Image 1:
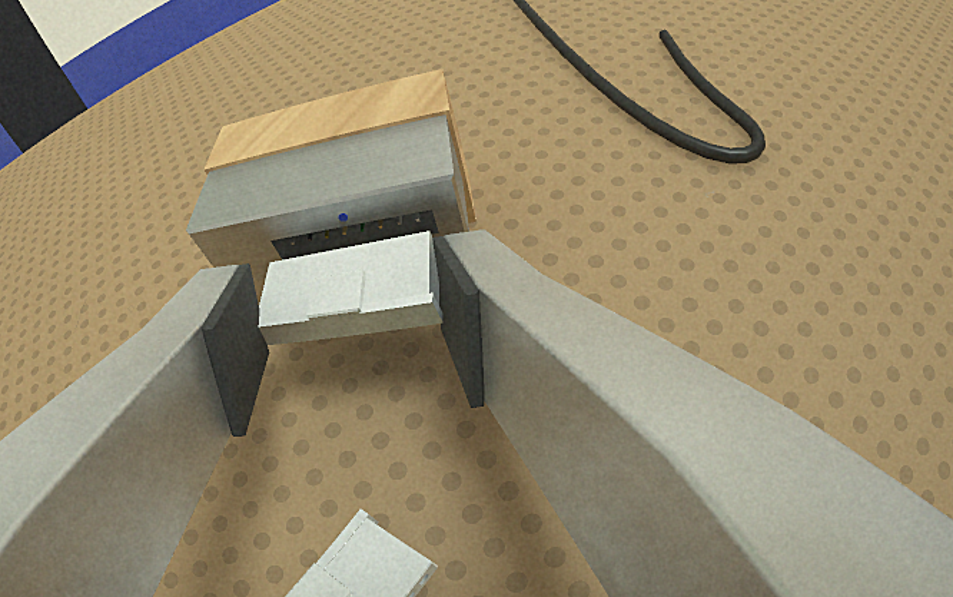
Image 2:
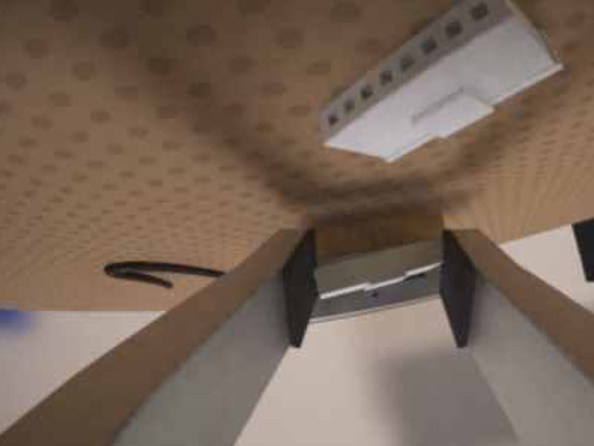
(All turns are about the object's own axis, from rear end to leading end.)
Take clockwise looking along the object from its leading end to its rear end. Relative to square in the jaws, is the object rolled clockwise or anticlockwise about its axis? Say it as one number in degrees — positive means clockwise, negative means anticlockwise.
17
